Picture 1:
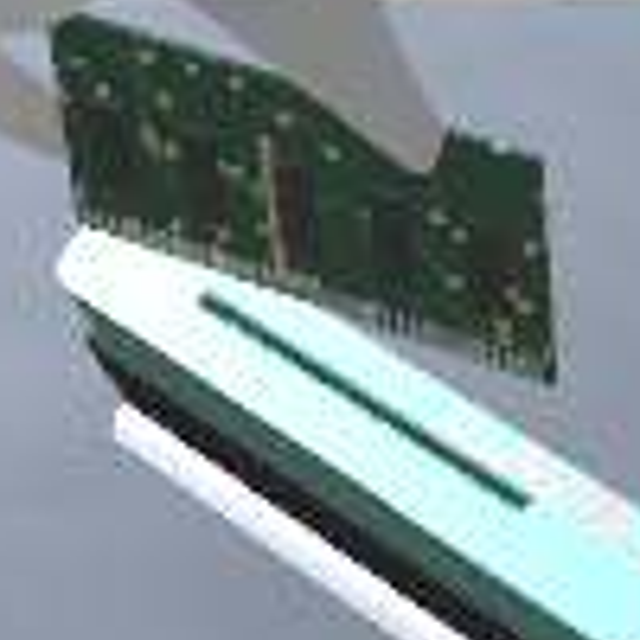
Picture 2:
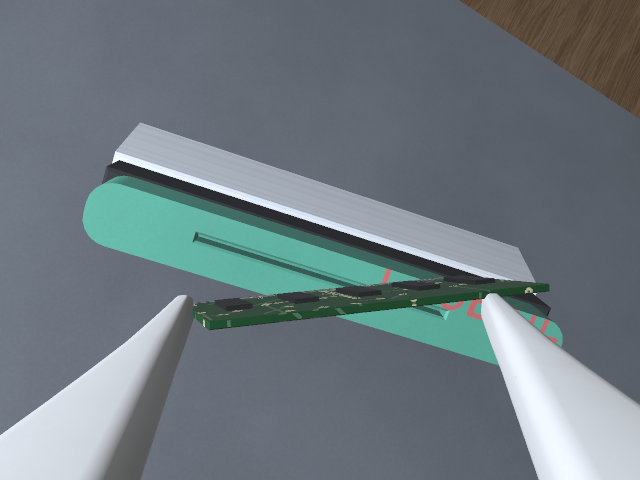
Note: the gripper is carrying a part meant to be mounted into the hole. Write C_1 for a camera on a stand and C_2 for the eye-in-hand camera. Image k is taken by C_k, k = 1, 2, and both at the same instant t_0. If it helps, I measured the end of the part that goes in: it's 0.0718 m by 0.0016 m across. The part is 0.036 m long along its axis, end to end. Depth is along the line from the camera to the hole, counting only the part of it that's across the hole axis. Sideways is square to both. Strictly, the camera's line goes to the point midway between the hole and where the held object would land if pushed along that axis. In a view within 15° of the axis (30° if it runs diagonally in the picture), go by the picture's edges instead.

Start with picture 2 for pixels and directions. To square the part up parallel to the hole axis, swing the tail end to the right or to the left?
left
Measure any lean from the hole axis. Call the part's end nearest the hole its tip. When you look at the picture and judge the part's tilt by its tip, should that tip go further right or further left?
The tip should go further right.
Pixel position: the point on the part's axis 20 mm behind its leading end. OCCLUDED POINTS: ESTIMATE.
(362, 298)
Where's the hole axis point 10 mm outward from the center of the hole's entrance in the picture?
(327, 288)
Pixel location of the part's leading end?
(332, 291)
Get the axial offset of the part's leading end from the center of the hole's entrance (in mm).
17.4
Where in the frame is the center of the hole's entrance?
(324, 277)
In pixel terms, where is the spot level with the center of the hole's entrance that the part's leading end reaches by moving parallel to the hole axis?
(326, 271)
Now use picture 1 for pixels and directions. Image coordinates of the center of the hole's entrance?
(356, 396)
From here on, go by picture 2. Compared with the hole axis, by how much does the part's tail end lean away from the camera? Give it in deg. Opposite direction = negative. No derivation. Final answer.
-9.4
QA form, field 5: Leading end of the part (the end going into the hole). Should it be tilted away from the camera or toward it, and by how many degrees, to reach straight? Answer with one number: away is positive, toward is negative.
-9.4°
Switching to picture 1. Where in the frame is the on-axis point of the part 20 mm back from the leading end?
(297, 181)
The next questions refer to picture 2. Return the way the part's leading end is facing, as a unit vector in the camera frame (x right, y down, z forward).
[-0.32, 0.01, 0.95]
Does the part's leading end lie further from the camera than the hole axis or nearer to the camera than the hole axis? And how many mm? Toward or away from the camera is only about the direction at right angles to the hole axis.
1.4 mm nearer
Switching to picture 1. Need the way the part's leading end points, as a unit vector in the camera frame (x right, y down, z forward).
[0.08, 0.79, 0.61]
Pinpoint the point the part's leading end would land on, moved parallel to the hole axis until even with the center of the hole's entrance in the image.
(365, 387)
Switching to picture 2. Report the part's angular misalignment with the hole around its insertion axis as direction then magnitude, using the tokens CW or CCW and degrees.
CCW 20.3
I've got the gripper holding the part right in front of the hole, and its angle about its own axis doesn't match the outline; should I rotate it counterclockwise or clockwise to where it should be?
Rotate it 20.3° clockwise.
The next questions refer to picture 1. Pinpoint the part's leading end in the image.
(310, 301)
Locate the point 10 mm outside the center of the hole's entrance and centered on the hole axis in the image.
(325, 346)
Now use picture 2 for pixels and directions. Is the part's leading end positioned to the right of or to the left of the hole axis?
right
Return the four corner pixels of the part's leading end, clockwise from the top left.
(190, 302), (454, 276), (455, 282), (191, 309)
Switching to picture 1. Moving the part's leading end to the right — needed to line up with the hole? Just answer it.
no
